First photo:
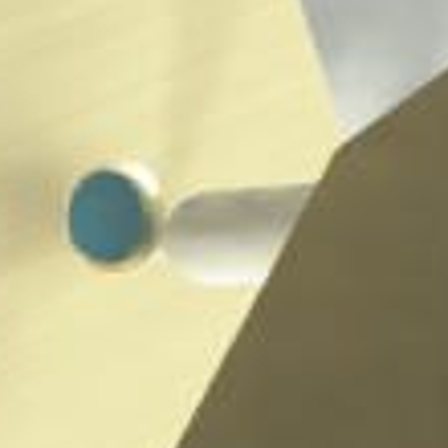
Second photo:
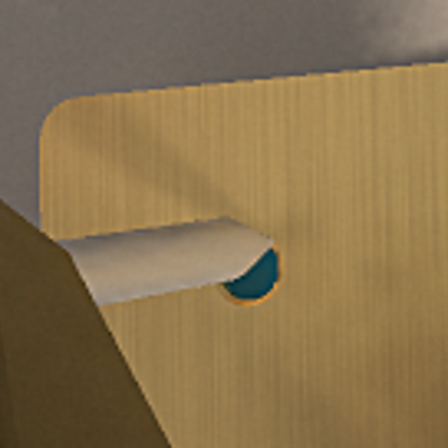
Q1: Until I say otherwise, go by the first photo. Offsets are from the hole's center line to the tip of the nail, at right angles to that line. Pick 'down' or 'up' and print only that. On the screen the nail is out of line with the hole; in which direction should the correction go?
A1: up
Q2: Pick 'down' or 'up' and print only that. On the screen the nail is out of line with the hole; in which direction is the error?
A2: down
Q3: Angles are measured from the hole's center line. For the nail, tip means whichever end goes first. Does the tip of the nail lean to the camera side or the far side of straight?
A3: It leans to the far side, by 8°.
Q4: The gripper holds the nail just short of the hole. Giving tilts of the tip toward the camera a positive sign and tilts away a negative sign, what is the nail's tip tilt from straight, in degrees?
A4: -8°
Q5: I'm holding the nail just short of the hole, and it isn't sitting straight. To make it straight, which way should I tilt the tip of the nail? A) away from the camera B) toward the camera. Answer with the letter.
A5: B
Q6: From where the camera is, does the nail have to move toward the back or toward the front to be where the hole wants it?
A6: front
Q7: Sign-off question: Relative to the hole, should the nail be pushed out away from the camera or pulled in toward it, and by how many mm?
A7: In toward the camera, 3 mm
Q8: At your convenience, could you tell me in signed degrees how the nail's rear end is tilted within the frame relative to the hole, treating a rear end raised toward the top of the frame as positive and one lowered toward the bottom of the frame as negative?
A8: +3°
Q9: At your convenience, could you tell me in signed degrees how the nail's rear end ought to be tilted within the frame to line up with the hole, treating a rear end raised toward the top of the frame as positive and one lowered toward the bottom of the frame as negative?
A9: -3°
